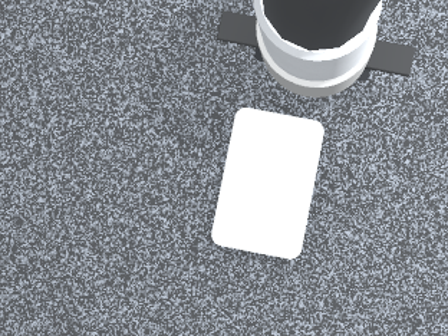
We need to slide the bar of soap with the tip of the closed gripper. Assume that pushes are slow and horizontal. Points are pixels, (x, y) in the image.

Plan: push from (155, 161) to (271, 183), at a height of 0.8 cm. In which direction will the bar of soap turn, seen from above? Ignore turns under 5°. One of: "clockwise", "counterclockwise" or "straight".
straight
